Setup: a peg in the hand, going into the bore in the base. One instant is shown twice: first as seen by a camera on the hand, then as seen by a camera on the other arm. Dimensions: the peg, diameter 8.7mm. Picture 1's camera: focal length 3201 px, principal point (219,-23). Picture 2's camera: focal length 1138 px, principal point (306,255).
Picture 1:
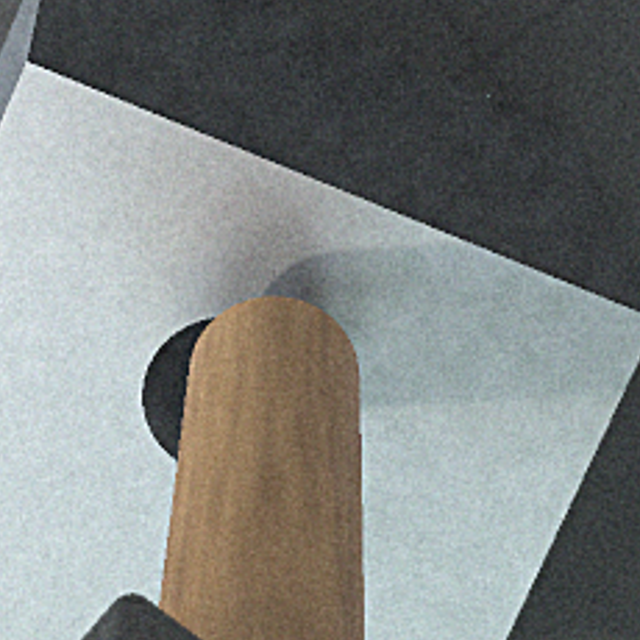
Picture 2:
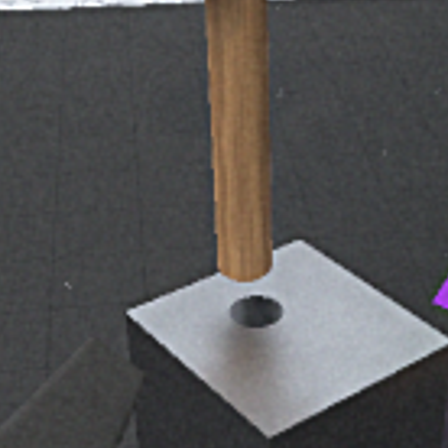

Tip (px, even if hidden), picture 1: (274,371)
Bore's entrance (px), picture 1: (225,396)
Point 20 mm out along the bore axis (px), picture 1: (229,542)
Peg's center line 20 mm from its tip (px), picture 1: (266,525)
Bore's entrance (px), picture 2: (256,311)
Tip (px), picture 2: (245,269)
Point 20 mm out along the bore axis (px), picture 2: (254,204)
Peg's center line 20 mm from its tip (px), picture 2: (241,163)
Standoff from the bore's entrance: 5.6 mm
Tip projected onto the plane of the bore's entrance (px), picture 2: (245,298)
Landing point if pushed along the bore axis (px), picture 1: (272,336)
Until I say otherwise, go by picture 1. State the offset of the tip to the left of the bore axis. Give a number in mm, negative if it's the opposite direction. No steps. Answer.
-2.6
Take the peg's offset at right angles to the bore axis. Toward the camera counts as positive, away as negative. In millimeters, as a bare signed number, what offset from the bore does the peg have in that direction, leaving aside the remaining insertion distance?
3.3
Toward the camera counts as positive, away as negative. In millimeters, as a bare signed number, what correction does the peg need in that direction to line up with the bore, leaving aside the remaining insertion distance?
-3.3
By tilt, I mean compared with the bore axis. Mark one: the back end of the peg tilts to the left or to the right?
left
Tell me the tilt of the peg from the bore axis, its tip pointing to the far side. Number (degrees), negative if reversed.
-1
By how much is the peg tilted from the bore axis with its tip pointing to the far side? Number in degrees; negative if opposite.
-1
